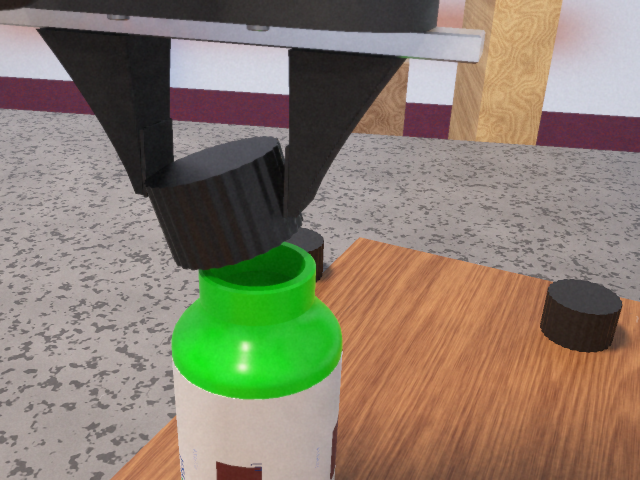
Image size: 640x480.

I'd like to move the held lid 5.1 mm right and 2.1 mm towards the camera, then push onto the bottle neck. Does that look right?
No. Tilt the held lid's rear end 17° right and 5° towards the camera, pivoting on its bottom. Then make that move, and push it straight on.
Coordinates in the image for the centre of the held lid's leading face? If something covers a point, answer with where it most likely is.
(239, 237)
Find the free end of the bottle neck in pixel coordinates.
(257, 262)
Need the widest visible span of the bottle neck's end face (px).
113 px
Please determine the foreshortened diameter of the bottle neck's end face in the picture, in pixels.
52 px
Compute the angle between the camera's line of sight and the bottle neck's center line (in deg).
62°
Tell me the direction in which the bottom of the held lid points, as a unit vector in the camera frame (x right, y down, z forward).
[0.27, 0.89, 0.36]
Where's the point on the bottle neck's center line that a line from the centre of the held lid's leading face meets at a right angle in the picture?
(257, 240)
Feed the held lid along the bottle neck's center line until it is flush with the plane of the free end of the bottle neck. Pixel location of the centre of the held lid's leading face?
(239, 259)
